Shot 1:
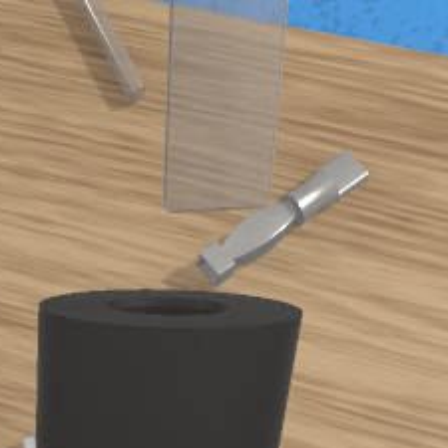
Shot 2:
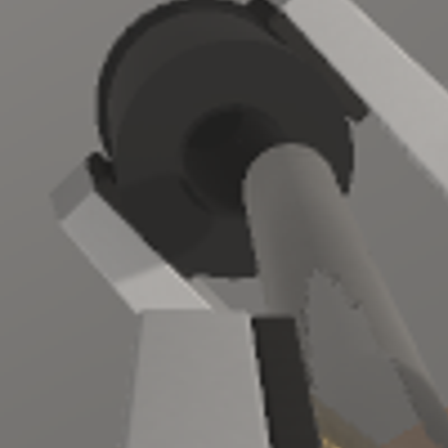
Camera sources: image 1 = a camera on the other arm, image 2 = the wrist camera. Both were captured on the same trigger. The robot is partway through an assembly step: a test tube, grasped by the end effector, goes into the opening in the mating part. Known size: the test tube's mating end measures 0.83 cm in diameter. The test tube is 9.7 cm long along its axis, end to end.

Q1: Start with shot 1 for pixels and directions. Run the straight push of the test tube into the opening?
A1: Not yet. Swing the test tube's back end 3 deg right, pivoting on its tip. Move the test tube 3.1 mm left and 3.3 mm to the far side. Then push it straight in.
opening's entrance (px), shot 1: x=166, y=305
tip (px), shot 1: x=215, y=209
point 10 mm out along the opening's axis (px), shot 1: x=178, y=180
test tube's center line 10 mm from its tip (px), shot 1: x=224, y=61
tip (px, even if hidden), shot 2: x=288, y=187
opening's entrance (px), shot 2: x=233, y=161
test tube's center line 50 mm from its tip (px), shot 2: x=337, y=335
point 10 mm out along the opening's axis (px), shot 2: x=243, y=177
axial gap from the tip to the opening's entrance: 7.9 mm
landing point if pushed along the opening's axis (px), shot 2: x=278, y=173
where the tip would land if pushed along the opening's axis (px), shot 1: x=202, y=312
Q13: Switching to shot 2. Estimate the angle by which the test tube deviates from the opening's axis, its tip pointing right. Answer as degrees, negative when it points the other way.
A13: 3
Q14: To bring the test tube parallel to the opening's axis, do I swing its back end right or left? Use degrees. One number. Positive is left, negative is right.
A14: -3
